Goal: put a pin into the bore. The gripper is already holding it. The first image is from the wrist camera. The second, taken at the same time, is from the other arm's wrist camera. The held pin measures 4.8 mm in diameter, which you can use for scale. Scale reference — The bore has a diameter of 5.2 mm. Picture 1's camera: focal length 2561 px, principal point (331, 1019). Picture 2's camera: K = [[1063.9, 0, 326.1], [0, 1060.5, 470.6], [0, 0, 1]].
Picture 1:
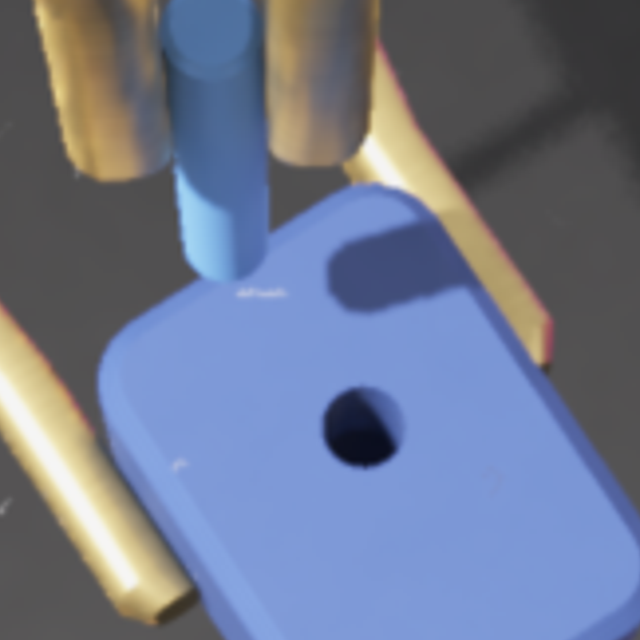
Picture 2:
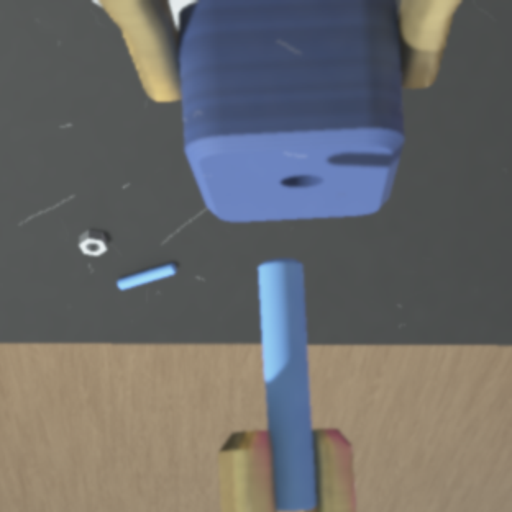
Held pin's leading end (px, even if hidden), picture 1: (227, 244)
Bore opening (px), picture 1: (363, 427)
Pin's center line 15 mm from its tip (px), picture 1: (219, 133)
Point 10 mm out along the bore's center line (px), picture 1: (368, 374)
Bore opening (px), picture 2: (301, 181)
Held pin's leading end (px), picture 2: (280, 262)
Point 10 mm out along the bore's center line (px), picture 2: (306, 266)
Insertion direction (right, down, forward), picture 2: [-0.06, -1.00, 0.01]
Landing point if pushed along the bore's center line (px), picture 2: (274, 156)
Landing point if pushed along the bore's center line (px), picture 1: (232, 314)
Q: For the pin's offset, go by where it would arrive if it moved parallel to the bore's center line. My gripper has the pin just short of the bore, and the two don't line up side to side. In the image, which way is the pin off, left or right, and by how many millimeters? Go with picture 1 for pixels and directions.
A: Left, 8.0 mm
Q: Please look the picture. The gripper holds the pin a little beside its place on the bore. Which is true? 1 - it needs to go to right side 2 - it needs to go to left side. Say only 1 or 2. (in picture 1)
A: 1
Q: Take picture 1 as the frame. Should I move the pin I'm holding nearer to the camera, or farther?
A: I should move it nearer.
